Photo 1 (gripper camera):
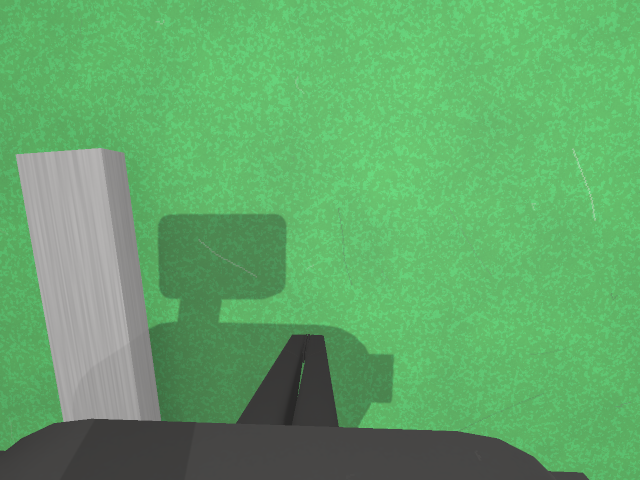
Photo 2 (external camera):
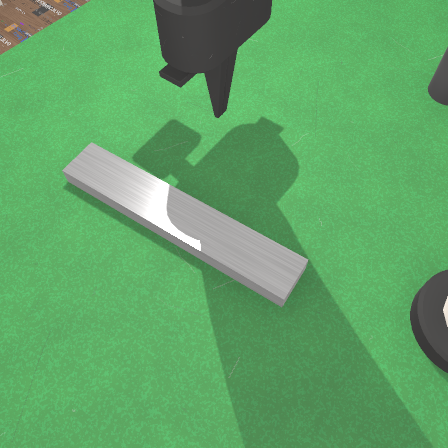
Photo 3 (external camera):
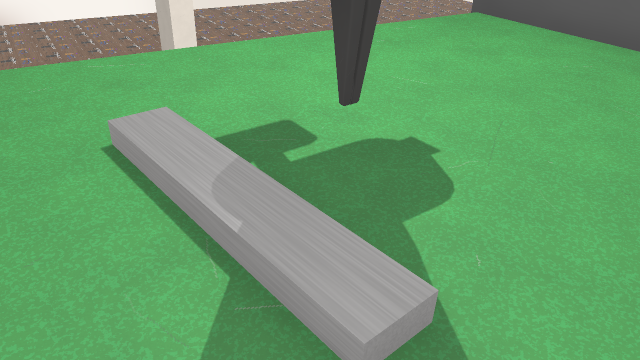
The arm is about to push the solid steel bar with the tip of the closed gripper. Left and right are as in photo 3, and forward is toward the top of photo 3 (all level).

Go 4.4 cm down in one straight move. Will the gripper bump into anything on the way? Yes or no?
Yes
